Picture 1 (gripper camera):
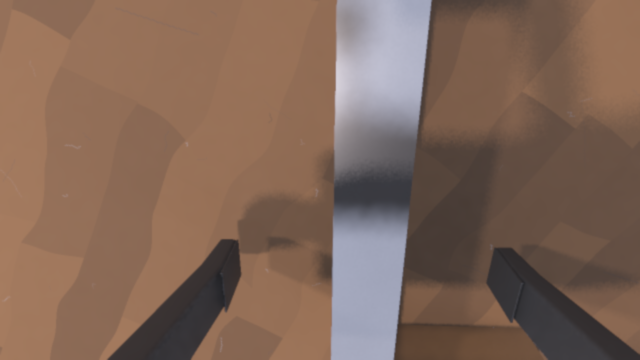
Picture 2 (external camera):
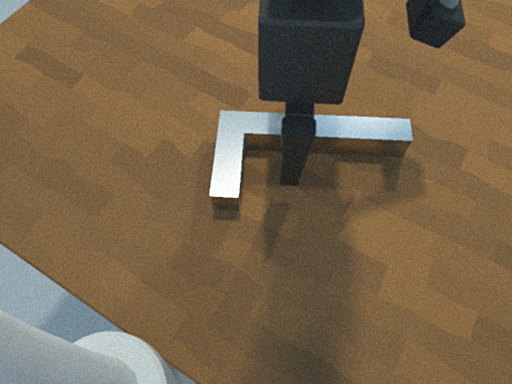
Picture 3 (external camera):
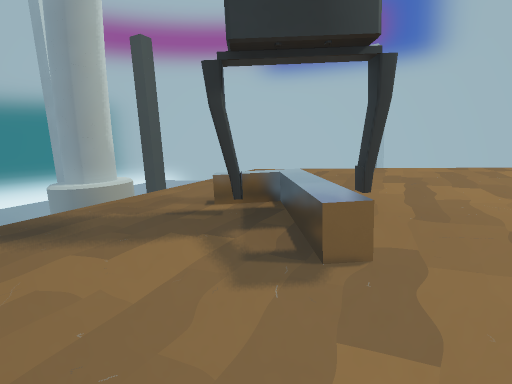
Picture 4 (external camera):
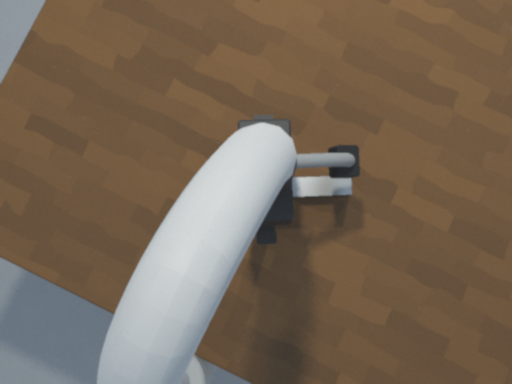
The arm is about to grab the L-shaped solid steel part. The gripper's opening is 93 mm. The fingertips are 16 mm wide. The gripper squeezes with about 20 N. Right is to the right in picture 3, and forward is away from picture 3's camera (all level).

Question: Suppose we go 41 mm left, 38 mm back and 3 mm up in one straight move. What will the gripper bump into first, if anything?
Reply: The L-shaped solid steel part
